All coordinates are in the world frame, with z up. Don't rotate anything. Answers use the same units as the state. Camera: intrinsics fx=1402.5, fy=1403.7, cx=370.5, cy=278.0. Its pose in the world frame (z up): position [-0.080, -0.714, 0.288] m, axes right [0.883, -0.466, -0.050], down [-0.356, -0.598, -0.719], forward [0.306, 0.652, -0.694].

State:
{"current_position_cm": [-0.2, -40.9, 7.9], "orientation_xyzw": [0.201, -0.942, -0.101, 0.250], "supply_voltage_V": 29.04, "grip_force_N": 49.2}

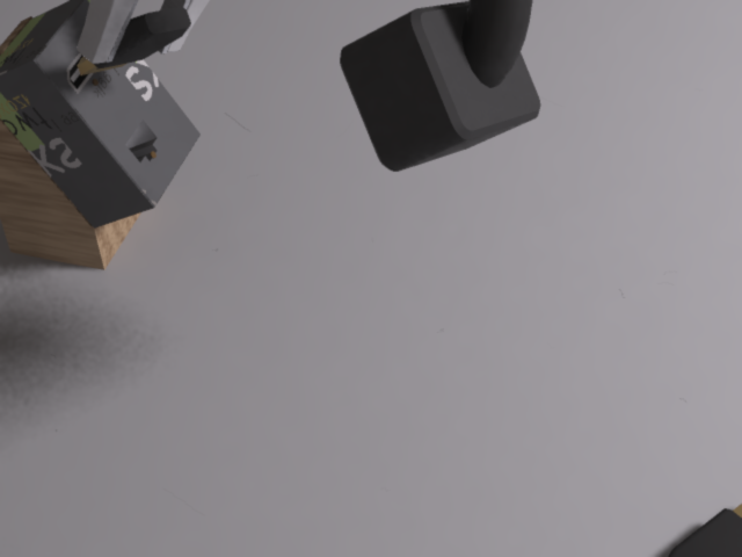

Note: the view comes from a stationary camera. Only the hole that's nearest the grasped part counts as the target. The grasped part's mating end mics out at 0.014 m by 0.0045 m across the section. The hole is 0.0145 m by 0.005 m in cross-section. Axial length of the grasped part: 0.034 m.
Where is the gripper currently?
[-0.2, -40.9, 7.9]
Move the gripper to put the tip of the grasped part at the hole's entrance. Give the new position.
[-0.5, -40.1, 7.4]
